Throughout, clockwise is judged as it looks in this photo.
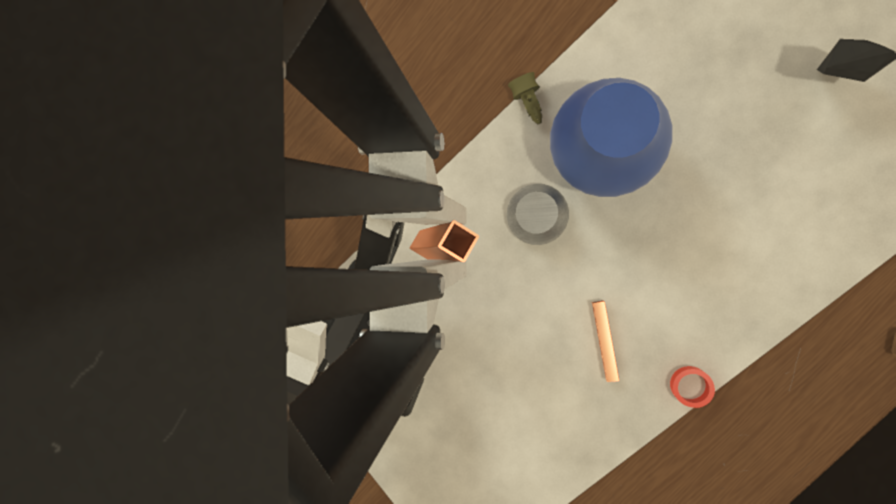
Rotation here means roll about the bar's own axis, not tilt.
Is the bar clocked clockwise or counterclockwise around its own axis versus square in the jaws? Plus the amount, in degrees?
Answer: clockwise, 31°
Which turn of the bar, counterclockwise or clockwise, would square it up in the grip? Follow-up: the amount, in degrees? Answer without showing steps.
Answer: counterclockwise, 31°
